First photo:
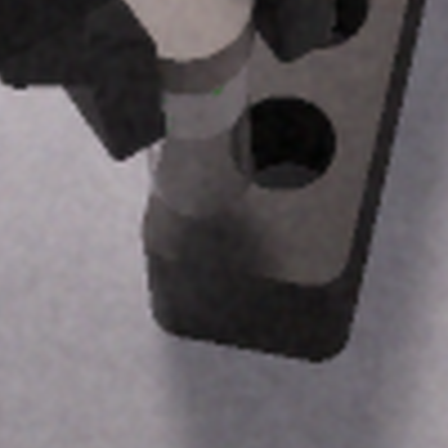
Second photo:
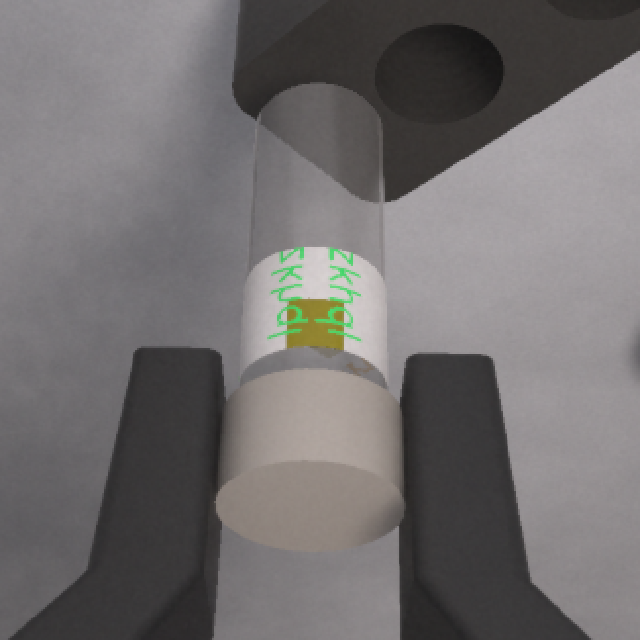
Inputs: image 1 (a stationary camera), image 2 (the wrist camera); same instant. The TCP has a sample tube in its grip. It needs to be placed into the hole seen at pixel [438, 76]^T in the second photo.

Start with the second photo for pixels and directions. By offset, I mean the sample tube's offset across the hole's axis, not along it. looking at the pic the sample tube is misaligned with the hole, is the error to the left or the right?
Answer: to the left

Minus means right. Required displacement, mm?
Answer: -16.8 mm
